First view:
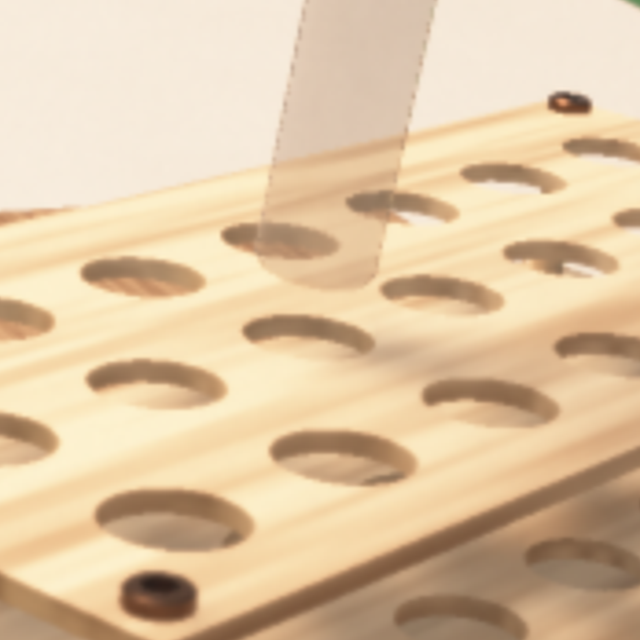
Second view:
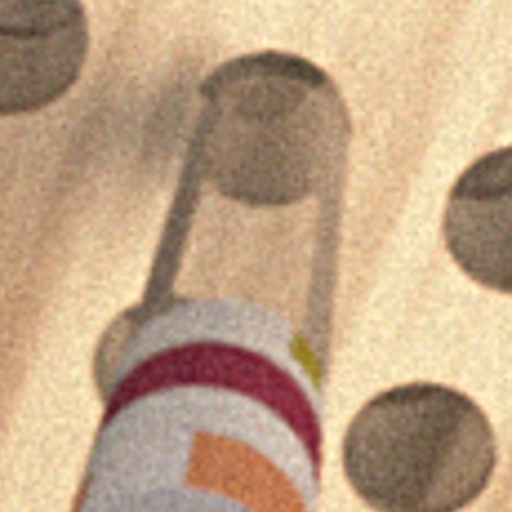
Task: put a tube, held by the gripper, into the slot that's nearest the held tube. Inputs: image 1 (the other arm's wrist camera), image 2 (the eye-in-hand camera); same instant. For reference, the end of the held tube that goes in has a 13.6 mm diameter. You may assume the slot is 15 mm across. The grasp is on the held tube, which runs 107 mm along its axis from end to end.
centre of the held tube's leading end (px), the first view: [313, 269]
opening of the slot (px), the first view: [308, 336]
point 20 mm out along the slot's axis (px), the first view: [326, 164]
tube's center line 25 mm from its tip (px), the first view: [359, 52]
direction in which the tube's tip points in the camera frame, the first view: [-0.20, 0.89, 0.42]
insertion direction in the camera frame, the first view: [-0.10, 0.92, 0.38]
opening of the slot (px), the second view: [268, 129]
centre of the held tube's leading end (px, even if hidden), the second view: [271, 147]
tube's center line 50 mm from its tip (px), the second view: [223, 379]
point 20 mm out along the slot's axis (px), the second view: [278, 204]
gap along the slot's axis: 8.3 mm
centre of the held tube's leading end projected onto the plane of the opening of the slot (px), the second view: [267, 118]
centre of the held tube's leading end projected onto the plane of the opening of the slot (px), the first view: [306, 339]
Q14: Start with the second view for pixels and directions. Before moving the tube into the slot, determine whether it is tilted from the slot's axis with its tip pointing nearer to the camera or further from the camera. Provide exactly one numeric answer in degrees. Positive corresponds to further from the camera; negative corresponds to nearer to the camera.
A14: +2
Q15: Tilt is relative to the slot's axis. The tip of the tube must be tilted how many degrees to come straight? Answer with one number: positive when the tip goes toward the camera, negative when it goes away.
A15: +2°
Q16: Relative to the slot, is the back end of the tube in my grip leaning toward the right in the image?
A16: No
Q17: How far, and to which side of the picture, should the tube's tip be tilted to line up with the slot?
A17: 6° to the left
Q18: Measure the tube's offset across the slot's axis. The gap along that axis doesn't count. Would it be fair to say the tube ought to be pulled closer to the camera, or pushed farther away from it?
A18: pushed
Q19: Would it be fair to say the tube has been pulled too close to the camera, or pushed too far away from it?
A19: pulled
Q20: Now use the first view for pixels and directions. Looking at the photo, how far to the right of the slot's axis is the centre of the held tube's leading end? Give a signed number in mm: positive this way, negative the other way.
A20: -0.2
